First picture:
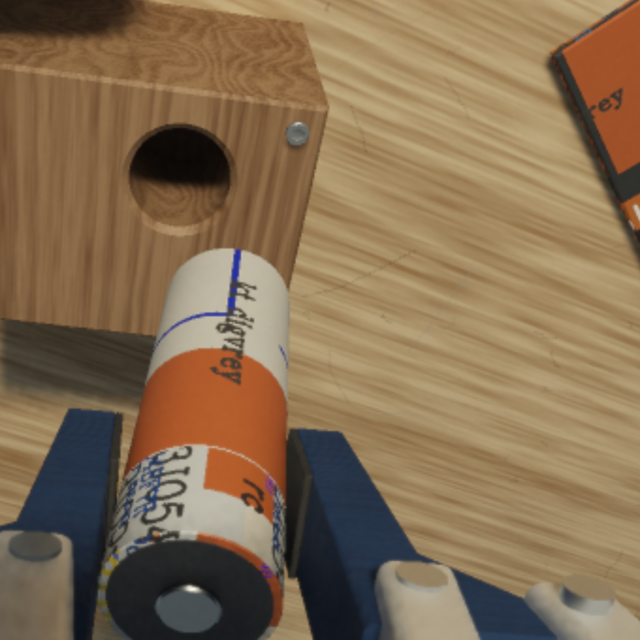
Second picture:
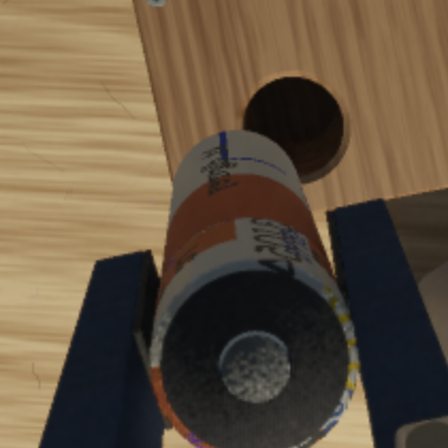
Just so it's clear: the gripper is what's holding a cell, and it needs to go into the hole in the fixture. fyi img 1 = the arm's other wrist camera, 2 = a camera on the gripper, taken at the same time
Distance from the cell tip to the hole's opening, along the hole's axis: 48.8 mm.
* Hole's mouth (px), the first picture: [179, 181]
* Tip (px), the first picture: [227, 305]
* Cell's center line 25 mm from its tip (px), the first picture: [217, 384]
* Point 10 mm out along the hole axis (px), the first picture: [178, 201]
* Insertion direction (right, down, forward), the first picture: [0.01, -0.64, 0.77]
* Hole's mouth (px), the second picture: [292, 128]
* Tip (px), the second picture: [236, 192]
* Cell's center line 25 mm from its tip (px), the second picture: [241, 235]
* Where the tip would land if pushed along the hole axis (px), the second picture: [251, 135]
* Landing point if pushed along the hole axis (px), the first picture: [222, 188]
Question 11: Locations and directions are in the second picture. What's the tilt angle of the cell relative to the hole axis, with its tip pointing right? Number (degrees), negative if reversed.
-5
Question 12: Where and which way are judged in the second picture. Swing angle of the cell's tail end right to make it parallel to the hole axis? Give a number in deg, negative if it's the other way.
-5
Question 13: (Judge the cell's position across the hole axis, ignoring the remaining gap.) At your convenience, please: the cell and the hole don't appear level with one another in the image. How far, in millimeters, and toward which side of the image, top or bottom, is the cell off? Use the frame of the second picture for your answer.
Toward the bottom, 2 mm
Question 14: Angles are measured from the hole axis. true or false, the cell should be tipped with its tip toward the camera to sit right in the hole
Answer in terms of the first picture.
true
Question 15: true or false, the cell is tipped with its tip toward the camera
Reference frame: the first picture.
false
